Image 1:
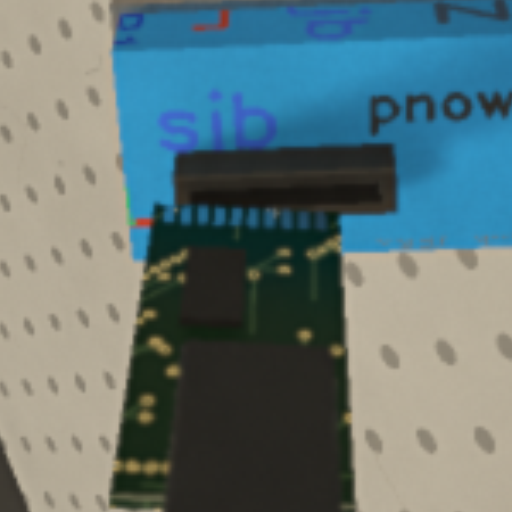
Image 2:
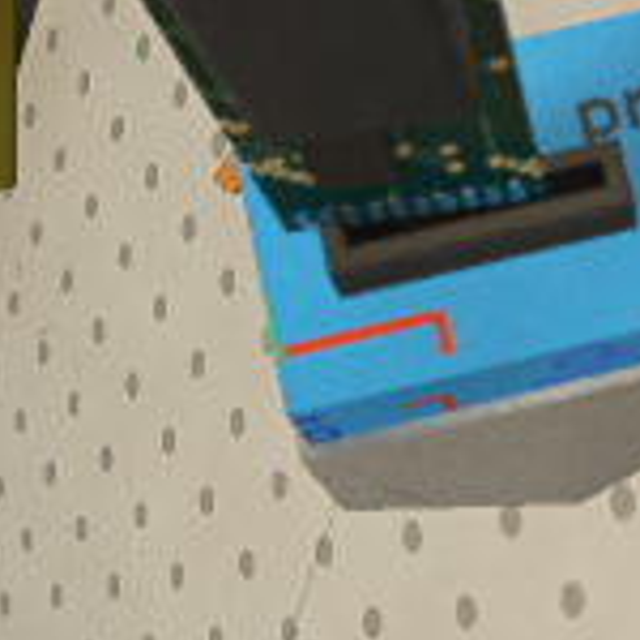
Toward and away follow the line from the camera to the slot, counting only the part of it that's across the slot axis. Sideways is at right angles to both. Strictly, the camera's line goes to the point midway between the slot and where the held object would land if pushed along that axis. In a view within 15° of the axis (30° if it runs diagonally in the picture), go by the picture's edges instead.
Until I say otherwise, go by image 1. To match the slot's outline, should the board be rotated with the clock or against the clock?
against
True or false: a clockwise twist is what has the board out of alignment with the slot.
True
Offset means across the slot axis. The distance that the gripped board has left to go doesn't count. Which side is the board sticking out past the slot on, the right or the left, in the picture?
left
